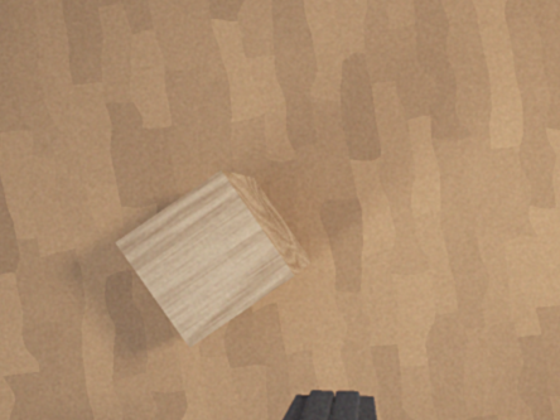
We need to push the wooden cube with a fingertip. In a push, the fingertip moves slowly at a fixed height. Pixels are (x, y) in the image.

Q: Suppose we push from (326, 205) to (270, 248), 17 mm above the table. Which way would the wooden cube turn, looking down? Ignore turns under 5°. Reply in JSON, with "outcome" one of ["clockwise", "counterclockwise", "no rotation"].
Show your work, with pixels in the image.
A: In the image, it goes mostly left.
The center of mass is at (225, 253). Projected to the push's height, it's at (231, 251).
The push's line passes below the center of mass.
Pushing left, below the center of mass, turns it clockwise.
Answer: {"outcome": "clockwise"}
